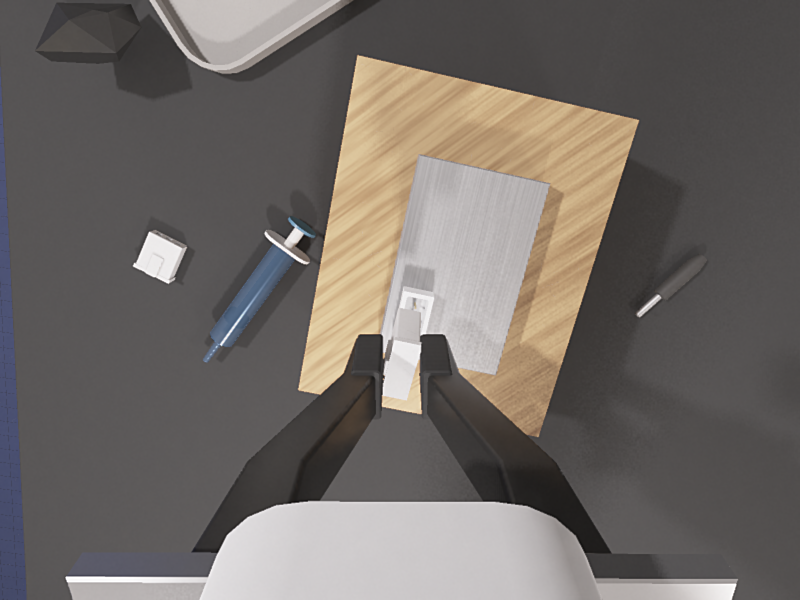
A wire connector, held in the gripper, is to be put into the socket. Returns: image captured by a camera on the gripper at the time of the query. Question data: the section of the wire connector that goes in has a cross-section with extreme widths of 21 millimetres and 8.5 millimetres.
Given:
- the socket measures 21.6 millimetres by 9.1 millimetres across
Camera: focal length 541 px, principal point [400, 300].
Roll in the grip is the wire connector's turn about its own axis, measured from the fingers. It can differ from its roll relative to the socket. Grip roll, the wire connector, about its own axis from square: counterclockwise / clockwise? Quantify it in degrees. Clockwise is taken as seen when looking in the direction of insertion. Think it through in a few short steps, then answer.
Across its leading end, its midline runs from [392, 331] to [415, 336]
Square in the fingers, that would run from [392, 333] to [415, 333]
So it's rolled about 12° clockwise
Answer: Clockwise, 12°
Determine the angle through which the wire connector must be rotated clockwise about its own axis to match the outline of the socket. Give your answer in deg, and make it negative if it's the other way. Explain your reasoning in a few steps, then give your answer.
Across its leading end, its midline runs from [392, 331] to [415, 336]
Matched to the socket, that would run from [392, 331] to [415, 335]
So it's rolled about 1° clockwise
Answer: -1
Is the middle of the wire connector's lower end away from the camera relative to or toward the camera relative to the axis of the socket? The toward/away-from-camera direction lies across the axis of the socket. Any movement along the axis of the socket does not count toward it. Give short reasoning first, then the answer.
Leading end at [403, 333], socket at [412, 323]
Gap along the axis ≈ 21.7 mm
Pushed straight in, it lands at [403, 315]
Its miss has a component of 7.6 px toward the camera
Scale that way ≈ 2.34 px/mm
Offset = 7.6 / 2.34 = 3.2 mm
Answer: Toward
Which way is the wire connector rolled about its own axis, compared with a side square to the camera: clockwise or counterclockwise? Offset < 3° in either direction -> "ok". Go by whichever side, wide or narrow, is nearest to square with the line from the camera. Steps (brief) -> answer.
Across its leading end, its midline runs from [392, 331] to [415, 336]
Square to the camera, that would run from [392, 332] to [415, 334]
So it's rolled about 9° clockwise
Answer: Clockwise
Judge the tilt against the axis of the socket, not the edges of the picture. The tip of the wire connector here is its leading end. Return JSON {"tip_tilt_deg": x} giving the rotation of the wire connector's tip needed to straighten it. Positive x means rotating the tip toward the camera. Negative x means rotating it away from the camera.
{"tip_tilt_deg": -12}
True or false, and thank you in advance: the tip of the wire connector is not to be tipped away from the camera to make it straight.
False
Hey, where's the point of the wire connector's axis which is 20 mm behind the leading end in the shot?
[401, 364]
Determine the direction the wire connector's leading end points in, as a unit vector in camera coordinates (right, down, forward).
[0.05, -0.47, 0.88]
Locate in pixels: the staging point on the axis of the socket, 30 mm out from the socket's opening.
[414, 349]
